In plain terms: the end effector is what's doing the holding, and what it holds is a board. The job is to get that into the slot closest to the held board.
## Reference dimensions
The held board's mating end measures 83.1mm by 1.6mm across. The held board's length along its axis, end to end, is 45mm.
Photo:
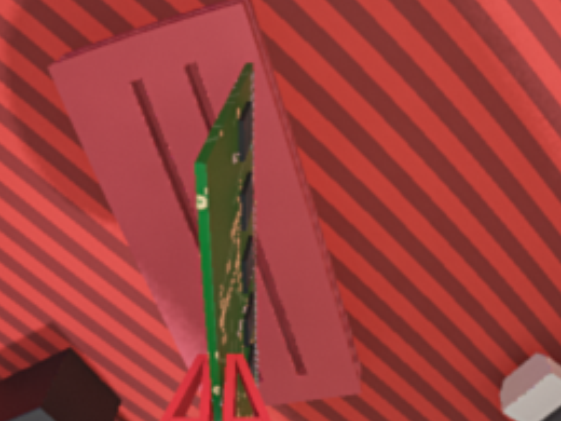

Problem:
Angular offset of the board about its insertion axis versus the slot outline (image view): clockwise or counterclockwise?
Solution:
clockwise
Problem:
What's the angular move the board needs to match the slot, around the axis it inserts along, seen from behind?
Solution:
17 degrees counterclockwise
